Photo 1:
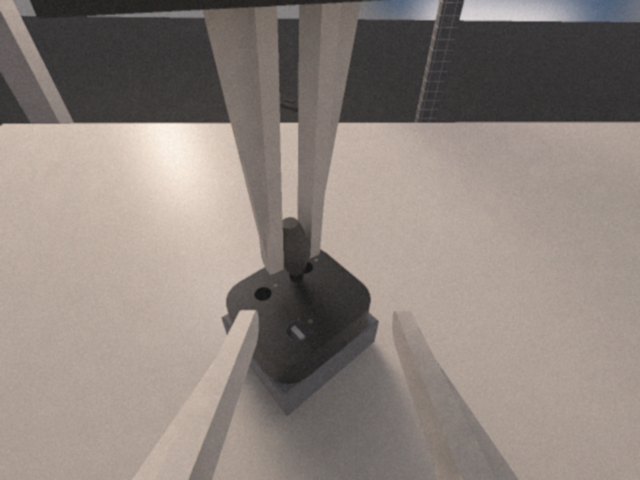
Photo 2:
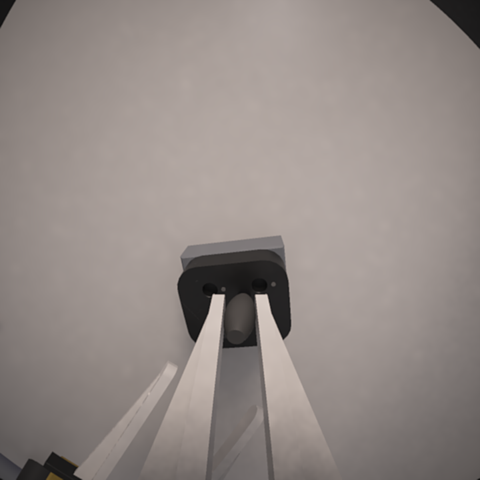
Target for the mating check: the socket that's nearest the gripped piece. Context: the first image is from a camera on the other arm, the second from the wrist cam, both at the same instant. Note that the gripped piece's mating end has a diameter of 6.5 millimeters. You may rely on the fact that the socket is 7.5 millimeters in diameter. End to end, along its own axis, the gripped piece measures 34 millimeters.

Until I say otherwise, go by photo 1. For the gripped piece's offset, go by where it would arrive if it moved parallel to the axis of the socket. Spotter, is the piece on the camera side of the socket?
Yes
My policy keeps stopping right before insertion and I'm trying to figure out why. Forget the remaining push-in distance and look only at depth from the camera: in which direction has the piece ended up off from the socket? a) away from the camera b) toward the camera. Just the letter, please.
b
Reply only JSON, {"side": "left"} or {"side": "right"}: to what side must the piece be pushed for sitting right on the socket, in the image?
{"side": "right"}
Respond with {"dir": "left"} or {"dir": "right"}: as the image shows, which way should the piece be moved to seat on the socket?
{"dir": "right"}
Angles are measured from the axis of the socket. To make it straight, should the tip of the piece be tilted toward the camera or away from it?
The tip should be tilted 1.7° toward the camera.
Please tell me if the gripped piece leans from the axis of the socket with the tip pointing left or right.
right
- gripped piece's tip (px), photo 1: [296, 277]
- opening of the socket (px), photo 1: [305, 267]
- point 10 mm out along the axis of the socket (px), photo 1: [304, 252]
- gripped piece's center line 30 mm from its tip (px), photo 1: [290, 230]
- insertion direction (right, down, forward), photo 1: [-0.02, 0.72, 0.69]
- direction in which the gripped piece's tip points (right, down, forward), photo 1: [0.03, 0.70, 0.72]
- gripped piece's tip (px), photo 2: [244, 294]
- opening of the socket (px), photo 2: [259, 285]
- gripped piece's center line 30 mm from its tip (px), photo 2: [237, 330]
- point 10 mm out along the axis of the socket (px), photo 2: [259, 295]
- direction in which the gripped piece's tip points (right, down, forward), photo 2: [0.11, -0.29, 0.95]
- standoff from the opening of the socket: 0.0015 m
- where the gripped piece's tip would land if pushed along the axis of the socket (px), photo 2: [244, 292]
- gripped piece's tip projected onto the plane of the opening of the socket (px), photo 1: [296, 279]
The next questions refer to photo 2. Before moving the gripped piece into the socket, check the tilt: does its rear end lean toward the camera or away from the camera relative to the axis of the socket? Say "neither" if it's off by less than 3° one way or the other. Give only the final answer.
neither
